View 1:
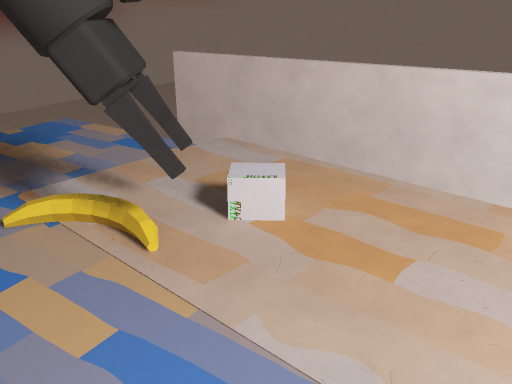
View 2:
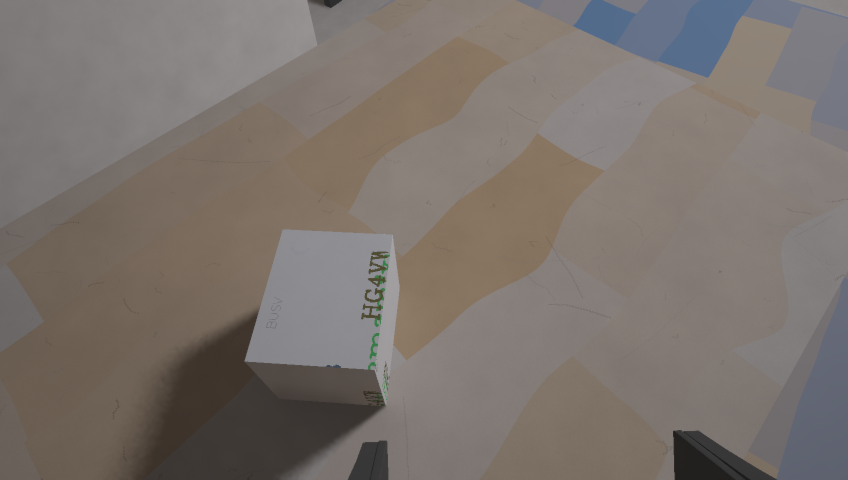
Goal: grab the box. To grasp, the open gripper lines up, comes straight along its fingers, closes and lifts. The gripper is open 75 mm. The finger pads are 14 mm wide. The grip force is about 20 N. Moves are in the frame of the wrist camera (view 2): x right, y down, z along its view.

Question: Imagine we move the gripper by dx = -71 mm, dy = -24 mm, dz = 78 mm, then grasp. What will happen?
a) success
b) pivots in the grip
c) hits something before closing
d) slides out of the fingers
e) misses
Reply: a

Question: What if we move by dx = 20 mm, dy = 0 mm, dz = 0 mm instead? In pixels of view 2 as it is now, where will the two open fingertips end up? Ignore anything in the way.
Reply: [464, 465] and [749, 456]

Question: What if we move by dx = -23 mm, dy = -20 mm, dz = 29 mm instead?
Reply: [324, 362] and [556, 354]

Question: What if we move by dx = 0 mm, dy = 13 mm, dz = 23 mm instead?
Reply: [393, 471] and [634, 463]

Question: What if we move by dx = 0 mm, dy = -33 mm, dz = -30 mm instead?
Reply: [377, 372] and [747, 359]
